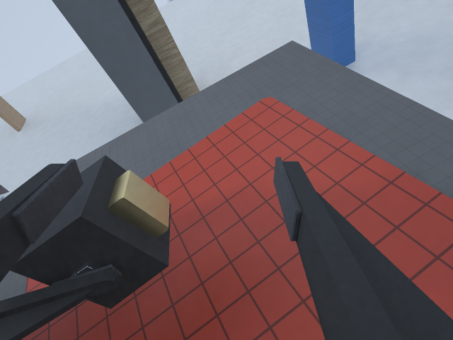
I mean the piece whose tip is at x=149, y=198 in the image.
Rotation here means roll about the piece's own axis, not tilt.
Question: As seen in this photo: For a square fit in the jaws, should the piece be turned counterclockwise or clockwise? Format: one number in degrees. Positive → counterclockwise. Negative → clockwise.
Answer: 7
